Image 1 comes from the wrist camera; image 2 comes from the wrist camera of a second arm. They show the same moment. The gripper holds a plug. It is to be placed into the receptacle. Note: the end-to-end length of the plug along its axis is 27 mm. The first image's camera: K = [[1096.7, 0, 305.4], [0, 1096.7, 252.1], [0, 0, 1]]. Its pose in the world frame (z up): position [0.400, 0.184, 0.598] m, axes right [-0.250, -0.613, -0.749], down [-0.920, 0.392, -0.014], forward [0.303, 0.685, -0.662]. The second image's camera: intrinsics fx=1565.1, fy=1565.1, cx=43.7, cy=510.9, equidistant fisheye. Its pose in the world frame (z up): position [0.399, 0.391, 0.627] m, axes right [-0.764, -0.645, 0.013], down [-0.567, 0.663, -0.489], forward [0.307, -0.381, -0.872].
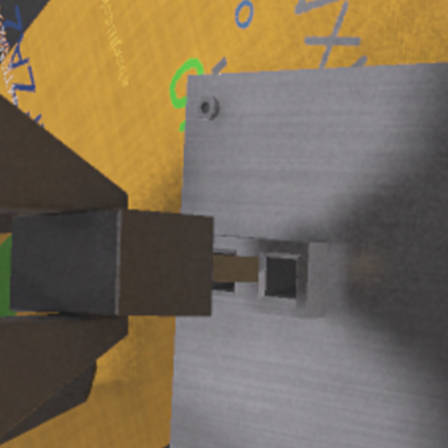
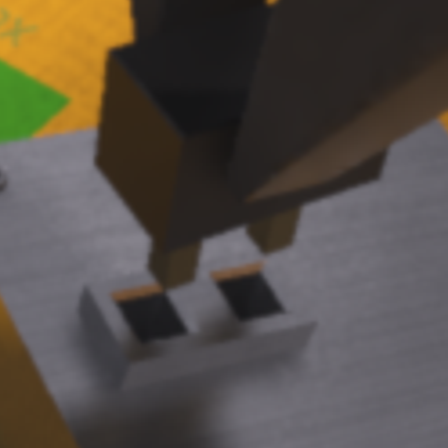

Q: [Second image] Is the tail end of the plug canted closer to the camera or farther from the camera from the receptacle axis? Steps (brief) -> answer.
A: Tip at [220, 256]
10 mm back along its center line: [235, 189]
If it were straight, that would be at [247, 189]
The difference has a component of 4.0 px closer to the camera
At about 6.7 px/mm, that's 4.0 / 6.7 = 0.6 mm
Its tail end leans asin(0.6 / 10) = 3° that way, so its tip points farther from the camera
So: Closer
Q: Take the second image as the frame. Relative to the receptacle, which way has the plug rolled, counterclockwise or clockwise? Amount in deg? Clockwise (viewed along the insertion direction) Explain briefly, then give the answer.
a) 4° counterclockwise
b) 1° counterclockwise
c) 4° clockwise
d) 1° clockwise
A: Across its tip, its midline runs from [155, 280] to [283, 234]
Matched to the receptacle, that would run from [152, 276] to [285, 238]
So it's rolled about 4° counterclockwise
So: a
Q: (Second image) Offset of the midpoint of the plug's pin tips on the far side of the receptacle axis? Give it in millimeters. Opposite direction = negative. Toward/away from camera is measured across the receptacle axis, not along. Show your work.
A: The second image: tip at [220, 256], receptacle at [204, 301]
The first image: tip at [222, 270], receptacle at [247, 274]
Let g be the gap along the axis, d the offset away from the second image's camera, and s the offset to the right in the second image
s ≈ -0.2 mm
In the second image it looks 4.9 mm out along the axis: 0.7 g + 0.72 d = 4.9
In the first image it looks 3.5 mm out along the axis: 0.65 g - 0.57 d - 0.5 s = 3.5
Solving: g = 6.0 mm, d = 0.9 mm
So: +0.9
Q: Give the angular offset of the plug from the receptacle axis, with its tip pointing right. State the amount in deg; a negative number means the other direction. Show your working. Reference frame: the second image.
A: Tip at [220, 256]
10 mm back along its center line: [235, 189]
If it were straight, that would be at [247, 189]
The difference has a component of 11.7 px left
At about 10.22 px/mm, that's 11.7 / 10.22 = 1.1 mm
Its tail end leans asin(1.1 / 10) = 6° that way, so its tip points right
So: +6
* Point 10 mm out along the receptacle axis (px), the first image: [201, 275]
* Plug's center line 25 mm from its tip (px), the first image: [76, 263]
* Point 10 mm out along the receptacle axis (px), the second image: [230, 237]
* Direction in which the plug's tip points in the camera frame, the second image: [-0.06, 0.54, 0.84]
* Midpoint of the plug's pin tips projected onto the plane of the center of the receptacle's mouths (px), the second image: [205, 295]
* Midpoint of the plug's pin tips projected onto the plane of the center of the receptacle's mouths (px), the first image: [249, 269]
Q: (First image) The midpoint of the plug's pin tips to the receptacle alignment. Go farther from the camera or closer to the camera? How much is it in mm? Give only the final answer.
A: Farther, 0.6 mm
